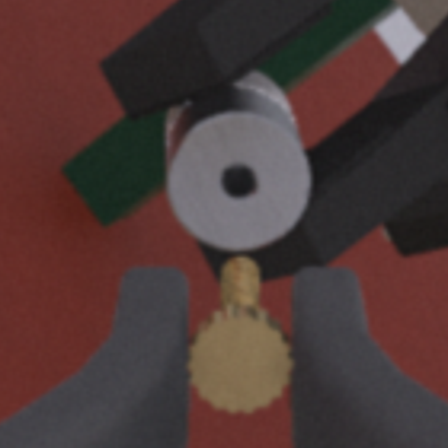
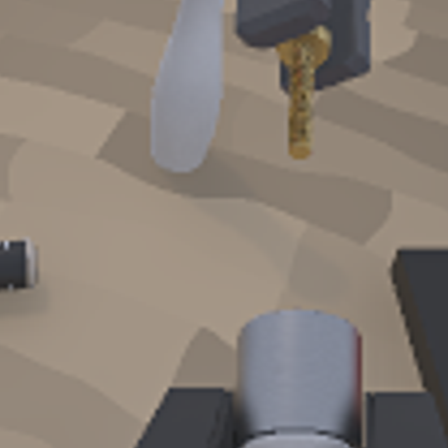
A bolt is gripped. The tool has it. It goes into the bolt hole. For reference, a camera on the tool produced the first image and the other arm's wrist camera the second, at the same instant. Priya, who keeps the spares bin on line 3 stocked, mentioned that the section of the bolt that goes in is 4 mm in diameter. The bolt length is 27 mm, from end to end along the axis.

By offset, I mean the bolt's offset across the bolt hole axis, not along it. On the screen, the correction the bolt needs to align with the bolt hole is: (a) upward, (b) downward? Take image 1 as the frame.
(a) upward

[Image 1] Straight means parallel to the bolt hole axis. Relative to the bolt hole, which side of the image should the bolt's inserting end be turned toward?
Left

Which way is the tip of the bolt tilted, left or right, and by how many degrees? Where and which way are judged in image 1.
Right, 2.1 degrees

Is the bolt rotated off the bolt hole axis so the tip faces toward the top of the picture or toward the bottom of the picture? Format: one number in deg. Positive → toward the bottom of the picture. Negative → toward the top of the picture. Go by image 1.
-1.2

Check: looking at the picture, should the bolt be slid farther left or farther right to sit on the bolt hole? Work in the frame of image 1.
Farther right

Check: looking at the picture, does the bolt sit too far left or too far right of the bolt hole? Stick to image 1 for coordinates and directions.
Too far left

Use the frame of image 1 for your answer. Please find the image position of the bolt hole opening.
(238, 183)

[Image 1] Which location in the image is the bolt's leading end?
(240, 274)

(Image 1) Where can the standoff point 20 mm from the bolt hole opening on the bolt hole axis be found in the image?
(244, 225)

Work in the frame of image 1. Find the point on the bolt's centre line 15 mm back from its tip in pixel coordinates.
(240, 321)

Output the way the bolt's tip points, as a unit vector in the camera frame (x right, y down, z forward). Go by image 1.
[0.00, -0.36, 0.93]

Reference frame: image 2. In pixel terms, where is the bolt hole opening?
(299, 336)

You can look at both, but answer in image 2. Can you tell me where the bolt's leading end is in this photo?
(299, 152)

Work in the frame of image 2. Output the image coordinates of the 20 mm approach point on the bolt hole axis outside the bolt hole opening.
(302, 221)

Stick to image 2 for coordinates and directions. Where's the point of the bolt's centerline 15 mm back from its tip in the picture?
(301, 86)

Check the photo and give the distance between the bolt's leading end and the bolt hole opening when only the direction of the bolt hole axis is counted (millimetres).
34.6

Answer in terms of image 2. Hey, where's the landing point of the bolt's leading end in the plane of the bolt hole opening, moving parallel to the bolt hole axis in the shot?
(294, 341)

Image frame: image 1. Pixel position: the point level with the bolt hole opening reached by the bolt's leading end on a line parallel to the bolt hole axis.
(229, 194)
